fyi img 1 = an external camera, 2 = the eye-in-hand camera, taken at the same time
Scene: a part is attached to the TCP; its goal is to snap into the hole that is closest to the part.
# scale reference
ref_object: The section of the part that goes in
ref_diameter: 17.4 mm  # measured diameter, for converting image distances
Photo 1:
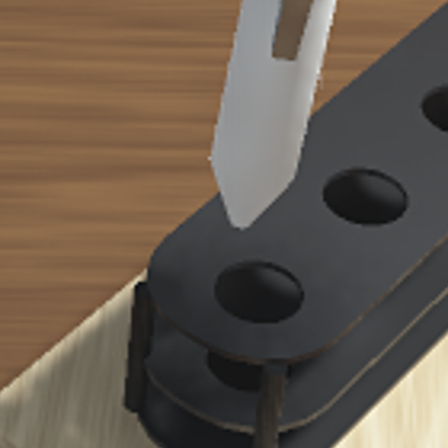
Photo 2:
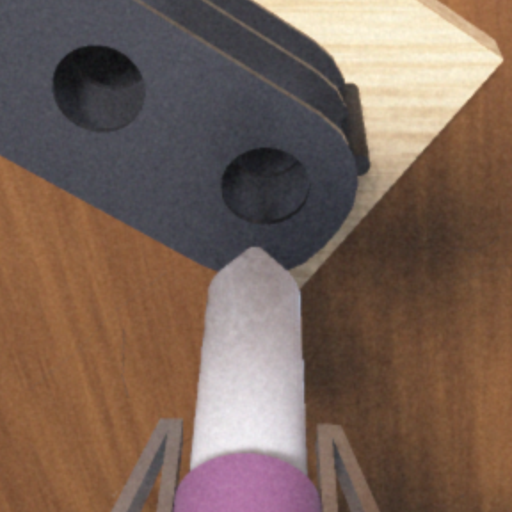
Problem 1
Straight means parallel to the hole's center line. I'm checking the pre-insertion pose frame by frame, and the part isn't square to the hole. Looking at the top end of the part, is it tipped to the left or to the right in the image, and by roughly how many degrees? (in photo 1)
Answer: To the right, about 4.1°
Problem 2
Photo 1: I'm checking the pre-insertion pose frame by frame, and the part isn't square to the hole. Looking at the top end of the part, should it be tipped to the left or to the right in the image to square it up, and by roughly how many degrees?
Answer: To the left, about 4.1°
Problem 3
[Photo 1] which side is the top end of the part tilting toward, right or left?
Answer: right
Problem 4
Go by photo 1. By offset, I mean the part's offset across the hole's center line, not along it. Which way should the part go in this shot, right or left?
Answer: It should go right.
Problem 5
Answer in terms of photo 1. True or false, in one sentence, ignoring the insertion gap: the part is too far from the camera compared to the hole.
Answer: True, it is too far from the camera.
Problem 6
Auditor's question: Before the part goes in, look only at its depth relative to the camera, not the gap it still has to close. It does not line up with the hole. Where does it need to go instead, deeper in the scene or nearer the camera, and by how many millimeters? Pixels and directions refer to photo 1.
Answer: Nearer the camera, 2 mm
